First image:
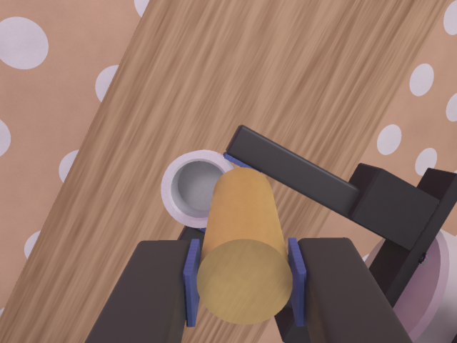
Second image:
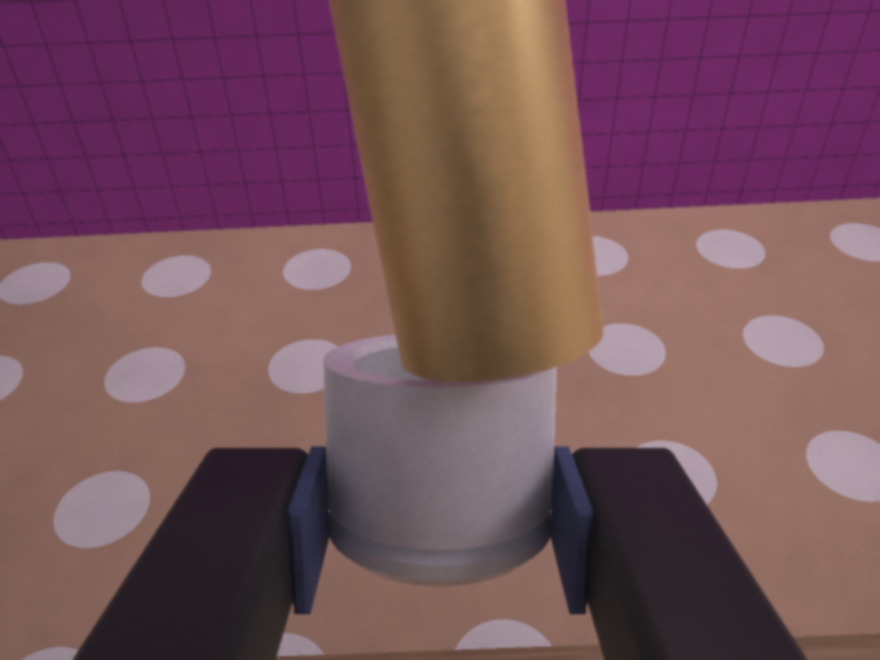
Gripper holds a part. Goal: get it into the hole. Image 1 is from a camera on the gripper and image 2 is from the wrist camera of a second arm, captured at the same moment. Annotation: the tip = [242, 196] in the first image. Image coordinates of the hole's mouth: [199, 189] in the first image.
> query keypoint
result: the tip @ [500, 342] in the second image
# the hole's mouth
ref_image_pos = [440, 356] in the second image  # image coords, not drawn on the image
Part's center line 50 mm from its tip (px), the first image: [244, 262]
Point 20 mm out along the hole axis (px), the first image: [193, 197]
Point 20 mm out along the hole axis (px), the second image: [440, 195]
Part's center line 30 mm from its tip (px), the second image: [453, 47]
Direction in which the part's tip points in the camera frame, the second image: [0.17, 0.94, 0.29]
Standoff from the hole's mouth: 5.1 mm
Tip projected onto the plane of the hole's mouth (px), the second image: [499, 388]
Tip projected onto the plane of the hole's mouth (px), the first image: [242, 194]
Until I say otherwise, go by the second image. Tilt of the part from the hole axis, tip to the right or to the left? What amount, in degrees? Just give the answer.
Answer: Right, 9.6°
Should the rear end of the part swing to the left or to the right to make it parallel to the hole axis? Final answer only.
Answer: Right
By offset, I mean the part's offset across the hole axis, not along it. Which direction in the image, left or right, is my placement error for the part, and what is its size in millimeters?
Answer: Right, 7.0 mm
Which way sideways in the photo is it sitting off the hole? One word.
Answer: right
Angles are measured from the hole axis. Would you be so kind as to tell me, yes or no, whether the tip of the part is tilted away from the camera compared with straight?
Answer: Yes
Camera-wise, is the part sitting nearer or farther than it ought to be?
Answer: nearer
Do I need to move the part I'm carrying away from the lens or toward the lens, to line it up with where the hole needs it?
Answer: I need to move it away from the lens.
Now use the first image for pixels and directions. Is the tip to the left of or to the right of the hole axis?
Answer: Right
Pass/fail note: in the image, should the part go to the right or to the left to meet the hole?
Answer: To the left
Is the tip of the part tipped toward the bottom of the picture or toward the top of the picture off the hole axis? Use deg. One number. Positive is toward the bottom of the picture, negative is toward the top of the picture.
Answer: -11.3
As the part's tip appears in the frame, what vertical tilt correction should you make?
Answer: Tip tilted down
